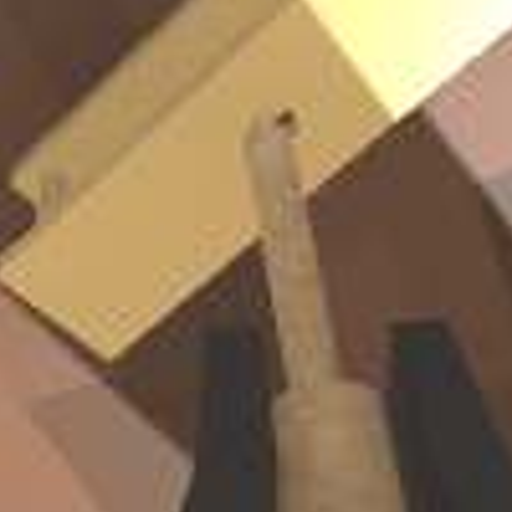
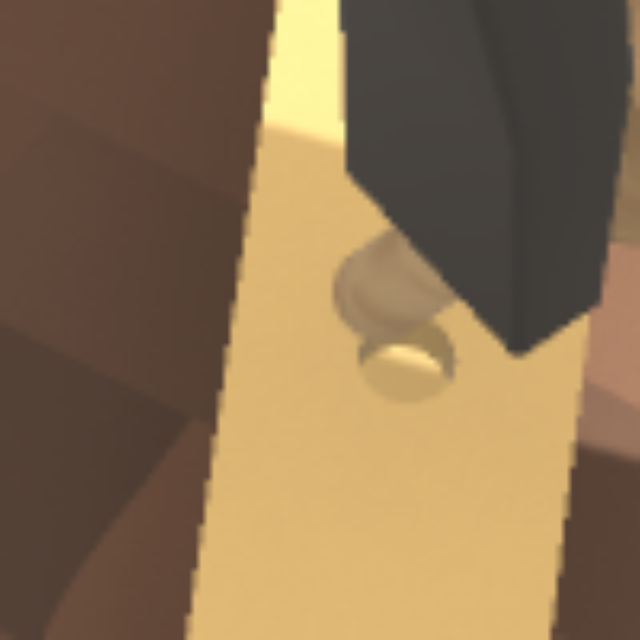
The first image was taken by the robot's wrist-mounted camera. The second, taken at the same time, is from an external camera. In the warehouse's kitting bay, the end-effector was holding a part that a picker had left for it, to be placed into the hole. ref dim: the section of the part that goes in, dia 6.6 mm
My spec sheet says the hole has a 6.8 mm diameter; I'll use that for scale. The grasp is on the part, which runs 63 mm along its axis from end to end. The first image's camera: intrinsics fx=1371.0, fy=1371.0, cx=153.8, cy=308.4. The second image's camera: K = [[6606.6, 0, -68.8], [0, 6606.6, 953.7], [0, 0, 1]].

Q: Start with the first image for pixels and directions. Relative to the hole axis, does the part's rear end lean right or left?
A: right

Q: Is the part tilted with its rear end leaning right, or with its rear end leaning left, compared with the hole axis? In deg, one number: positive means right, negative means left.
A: 2

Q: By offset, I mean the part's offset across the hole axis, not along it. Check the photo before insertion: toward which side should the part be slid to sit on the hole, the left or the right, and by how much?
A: The right, 1.2 mm

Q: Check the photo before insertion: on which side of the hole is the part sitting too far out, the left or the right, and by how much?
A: The left, 1.2 mm

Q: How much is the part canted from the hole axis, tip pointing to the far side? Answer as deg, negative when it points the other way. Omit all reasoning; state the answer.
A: -19

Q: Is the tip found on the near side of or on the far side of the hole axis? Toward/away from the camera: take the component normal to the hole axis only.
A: near side

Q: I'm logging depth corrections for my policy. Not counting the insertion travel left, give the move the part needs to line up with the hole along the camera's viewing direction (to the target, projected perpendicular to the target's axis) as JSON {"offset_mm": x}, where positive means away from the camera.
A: {"offset_mm": 2.8}

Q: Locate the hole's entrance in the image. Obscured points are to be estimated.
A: [274, 126]

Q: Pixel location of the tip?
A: [267, 136]

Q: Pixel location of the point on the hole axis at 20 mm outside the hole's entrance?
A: [285, 199]

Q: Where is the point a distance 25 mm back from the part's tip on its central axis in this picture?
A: [295, 280]

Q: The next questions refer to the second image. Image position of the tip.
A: [374, 296]

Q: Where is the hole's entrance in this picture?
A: [407, 359]

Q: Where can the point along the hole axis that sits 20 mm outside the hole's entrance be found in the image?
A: [433, 228]

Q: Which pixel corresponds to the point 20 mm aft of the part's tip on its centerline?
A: [479, 226]

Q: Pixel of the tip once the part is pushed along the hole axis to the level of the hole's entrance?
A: [365, 344]

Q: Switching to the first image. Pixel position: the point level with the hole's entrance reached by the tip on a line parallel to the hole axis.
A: [263, 111]

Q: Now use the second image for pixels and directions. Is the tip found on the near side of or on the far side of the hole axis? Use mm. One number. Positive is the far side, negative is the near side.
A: 0.5
